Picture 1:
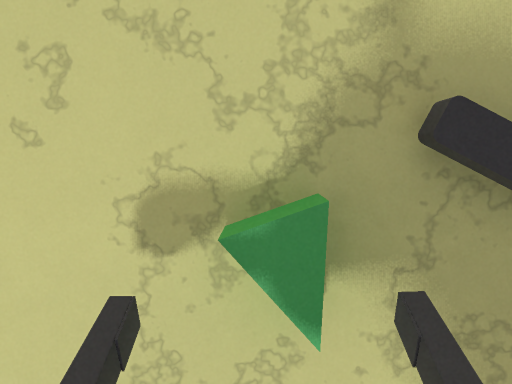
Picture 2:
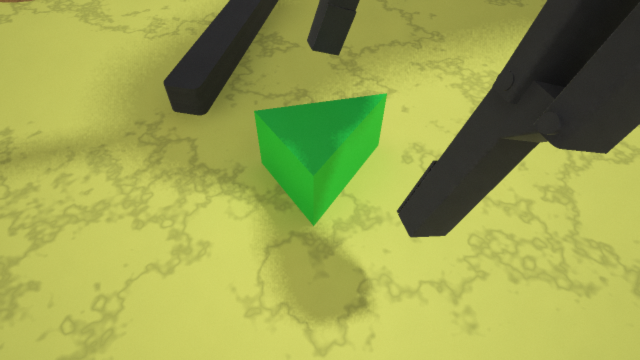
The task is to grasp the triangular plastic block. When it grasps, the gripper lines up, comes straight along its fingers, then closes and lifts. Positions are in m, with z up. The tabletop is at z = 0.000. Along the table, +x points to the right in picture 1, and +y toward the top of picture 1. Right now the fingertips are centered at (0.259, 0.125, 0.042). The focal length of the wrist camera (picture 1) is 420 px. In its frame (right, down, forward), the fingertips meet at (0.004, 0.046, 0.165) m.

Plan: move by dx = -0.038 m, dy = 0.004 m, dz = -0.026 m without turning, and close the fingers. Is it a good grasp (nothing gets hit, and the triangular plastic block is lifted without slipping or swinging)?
No

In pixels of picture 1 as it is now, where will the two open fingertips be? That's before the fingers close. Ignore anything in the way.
(73, 280) and (294, 277)

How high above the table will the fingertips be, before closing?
0.016 m

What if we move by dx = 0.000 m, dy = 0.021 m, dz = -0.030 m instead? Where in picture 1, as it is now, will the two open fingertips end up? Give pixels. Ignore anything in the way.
(156, 242) and (376, 238)
